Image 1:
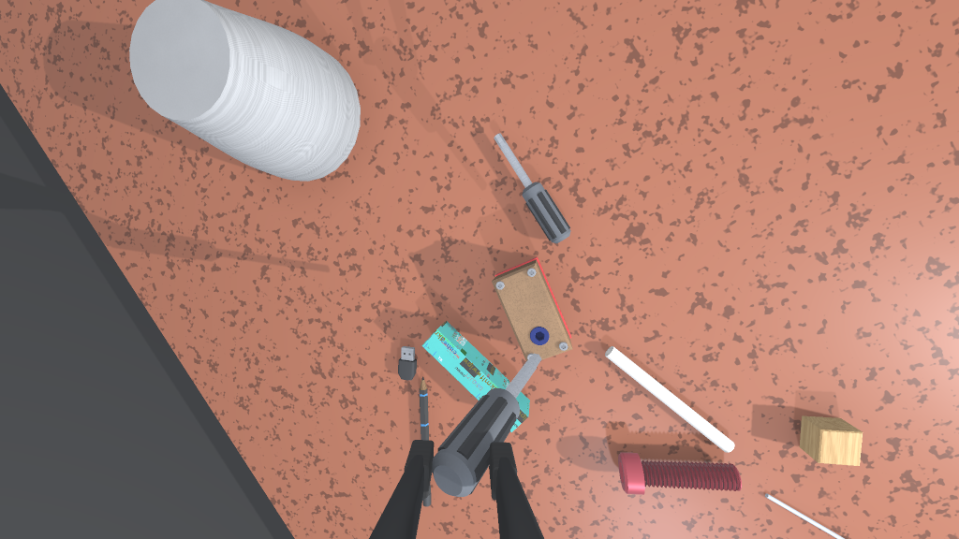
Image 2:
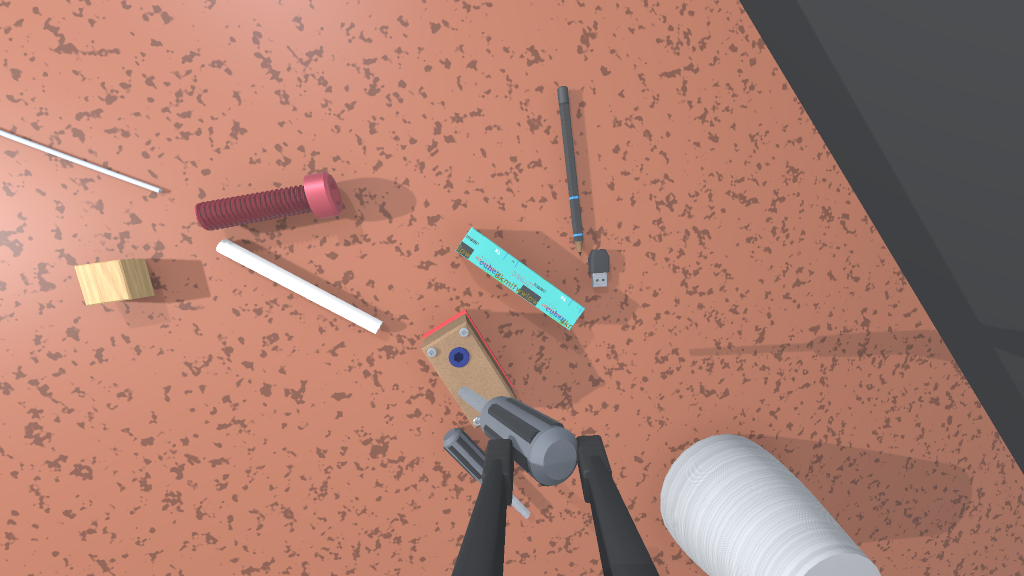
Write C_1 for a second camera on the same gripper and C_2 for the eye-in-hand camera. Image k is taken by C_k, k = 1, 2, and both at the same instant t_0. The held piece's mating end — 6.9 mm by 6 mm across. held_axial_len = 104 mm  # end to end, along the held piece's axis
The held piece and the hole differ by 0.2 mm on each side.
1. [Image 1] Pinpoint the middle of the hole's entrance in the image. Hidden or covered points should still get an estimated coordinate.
(539, 336)
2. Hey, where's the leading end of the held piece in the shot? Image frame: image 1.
(536, 358)
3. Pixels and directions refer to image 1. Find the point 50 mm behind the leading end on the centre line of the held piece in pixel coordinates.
(504, 401)
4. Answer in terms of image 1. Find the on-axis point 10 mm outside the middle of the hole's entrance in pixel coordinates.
(539, 340)
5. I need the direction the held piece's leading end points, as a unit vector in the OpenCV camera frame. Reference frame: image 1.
[0.45, -0.21, 0.87]
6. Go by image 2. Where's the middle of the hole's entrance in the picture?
(459, 357)
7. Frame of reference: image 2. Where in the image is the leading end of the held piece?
(463, 392)
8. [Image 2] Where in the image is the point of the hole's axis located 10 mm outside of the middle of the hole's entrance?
(459, 361)
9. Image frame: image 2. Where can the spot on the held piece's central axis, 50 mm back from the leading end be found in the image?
(496, 415)
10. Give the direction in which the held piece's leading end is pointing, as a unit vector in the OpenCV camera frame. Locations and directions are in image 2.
[-0.41, 0.04, 0.91]
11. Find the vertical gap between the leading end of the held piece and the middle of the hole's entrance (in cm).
5.62 cm
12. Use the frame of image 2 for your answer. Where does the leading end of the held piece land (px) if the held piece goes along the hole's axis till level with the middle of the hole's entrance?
(461, 361)
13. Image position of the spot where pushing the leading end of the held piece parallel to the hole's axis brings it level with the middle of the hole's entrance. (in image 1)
(537, 332)
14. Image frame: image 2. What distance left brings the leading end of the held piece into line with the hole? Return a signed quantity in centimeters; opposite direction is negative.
0.15
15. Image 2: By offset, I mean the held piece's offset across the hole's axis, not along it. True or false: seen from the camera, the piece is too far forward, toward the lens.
False
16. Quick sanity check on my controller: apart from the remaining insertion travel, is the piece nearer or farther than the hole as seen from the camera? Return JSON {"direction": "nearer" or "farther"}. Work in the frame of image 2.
{"direction": "farther"}
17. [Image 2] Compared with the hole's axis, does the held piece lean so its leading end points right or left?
left
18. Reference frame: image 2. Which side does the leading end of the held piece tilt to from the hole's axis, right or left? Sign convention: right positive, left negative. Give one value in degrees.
-16
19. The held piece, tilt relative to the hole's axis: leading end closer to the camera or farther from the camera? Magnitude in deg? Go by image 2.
farther, 8°
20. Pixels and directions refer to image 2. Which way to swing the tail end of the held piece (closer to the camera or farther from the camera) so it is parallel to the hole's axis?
farther
